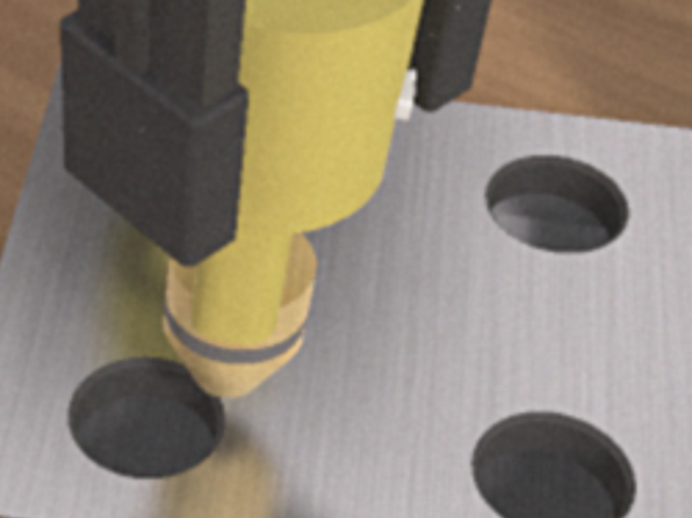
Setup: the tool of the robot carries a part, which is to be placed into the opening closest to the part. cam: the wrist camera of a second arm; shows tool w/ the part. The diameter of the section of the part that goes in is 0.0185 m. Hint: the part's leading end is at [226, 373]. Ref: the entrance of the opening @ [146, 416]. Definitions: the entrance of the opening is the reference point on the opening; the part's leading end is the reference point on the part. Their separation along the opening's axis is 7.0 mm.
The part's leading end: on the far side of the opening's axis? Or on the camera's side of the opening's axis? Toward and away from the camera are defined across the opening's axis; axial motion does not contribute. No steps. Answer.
Far side
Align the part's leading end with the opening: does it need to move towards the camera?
Yes
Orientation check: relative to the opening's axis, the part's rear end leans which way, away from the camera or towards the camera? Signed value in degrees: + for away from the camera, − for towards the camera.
2
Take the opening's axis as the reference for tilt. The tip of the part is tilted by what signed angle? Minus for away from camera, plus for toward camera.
+2°
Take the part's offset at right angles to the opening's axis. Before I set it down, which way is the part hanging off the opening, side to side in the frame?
Right
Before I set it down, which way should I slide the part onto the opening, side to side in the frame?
Left
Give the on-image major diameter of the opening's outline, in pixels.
144
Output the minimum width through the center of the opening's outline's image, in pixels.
111
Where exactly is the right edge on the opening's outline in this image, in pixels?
[218, 421]
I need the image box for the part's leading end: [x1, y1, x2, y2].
[194, 350, 258, 397]
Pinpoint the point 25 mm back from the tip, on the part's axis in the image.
[246, 238]
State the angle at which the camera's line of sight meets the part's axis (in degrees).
43
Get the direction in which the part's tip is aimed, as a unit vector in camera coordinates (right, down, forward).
[-0.02, 0.61, 0.79]
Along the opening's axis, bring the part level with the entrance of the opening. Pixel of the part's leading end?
[222, 406]
